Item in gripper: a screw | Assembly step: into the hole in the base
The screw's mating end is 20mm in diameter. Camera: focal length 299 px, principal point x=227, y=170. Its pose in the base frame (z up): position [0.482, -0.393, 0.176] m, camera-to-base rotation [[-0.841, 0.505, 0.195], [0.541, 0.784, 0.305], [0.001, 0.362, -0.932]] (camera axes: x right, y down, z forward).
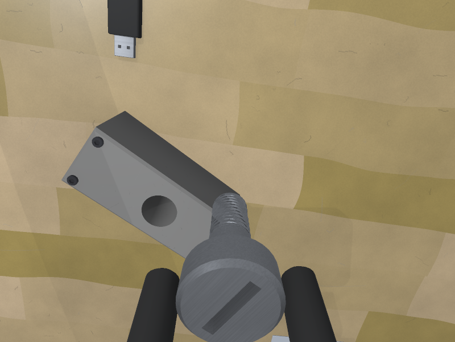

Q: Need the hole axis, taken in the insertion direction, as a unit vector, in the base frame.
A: [0.00, 0.00, -1.00]
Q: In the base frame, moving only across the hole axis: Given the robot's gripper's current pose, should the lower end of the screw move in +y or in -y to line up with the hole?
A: -y
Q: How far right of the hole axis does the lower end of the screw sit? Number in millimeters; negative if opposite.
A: +39
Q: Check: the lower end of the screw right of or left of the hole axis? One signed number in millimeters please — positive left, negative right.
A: -39
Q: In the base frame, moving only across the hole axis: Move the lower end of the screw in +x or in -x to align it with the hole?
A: +x
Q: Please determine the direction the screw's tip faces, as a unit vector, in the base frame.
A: [0.01, 0.02, -1.00]
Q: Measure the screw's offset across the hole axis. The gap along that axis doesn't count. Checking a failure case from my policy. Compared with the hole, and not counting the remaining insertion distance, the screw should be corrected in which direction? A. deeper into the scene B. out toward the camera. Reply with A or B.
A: A
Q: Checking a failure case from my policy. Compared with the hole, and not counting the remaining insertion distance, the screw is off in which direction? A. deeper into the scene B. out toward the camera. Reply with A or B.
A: B
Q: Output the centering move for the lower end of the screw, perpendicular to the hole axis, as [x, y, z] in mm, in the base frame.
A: [37.0, -18.8, 0.0]
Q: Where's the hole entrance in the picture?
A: x=159, y=211
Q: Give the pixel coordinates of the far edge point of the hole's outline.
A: x=156, y=226
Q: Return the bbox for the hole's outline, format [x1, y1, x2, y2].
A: [141, 195, 177, 226]
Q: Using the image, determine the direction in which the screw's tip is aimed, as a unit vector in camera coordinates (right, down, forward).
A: [0.00, -0.35, 0.94]
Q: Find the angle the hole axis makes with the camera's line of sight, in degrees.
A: 31
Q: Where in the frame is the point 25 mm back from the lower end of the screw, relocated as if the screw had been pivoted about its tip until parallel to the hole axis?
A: x=230, y=231
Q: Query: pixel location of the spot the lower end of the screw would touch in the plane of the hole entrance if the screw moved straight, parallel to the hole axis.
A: x=229, y=204
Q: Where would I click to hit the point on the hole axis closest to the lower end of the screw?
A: x=158, y=214
